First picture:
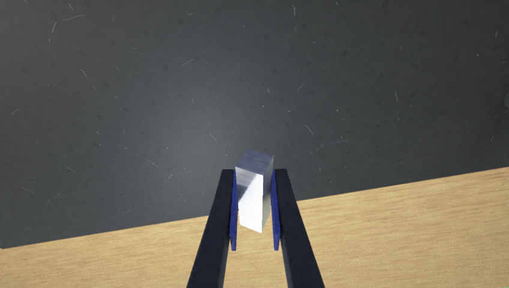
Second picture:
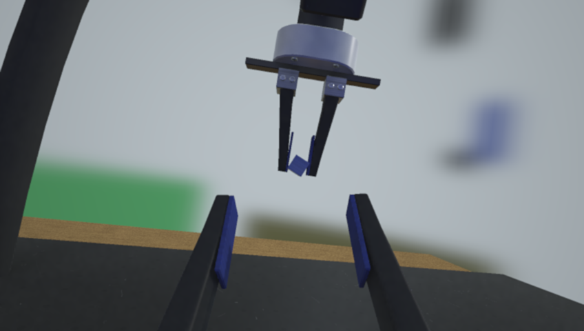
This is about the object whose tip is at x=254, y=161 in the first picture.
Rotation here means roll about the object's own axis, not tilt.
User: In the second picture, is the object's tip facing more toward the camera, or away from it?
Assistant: Toward
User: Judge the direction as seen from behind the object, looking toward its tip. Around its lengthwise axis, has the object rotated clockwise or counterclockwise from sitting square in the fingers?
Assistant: Counterclockwise
